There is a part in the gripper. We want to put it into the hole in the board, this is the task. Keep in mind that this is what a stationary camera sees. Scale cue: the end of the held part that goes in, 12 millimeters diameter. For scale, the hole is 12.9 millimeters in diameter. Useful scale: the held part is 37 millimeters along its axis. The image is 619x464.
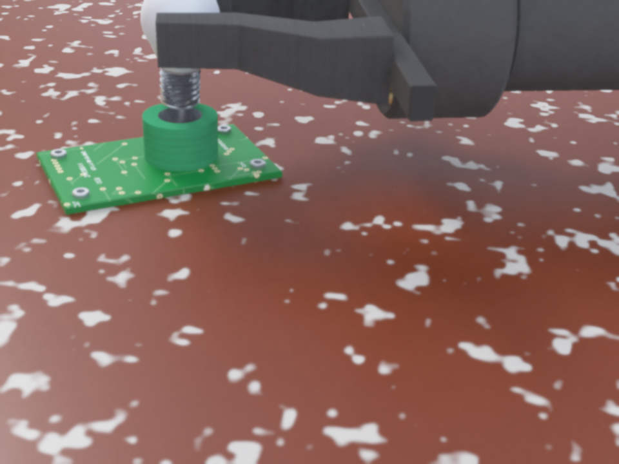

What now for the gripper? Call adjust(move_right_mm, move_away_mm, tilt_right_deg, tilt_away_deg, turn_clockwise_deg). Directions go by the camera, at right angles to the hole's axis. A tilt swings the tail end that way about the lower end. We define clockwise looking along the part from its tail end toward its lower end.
adjust(-0.1, -5.4, -2, 6, 0)

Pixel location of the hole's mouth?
[180, 114]

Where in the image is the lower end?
[180, 101]

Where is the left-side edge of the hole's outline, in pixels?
[157, 115]

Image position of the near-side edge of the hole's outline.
[180, 123]

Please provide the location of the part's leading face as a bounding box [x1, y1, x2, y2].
[160, 92, 199, 110]

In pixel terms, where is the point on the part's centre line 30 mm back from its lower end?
[180, 3]

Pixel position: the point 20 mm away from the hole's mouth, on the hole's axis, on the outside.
[177, 48]

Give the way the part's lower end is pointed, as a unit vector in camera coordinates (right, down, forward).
[-0.09, 0.82, 0.56]

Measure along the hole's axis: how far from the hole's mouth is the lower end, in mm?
2.1 mm

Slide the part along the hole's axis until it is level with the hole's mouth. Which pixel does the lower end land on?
[180, 108]
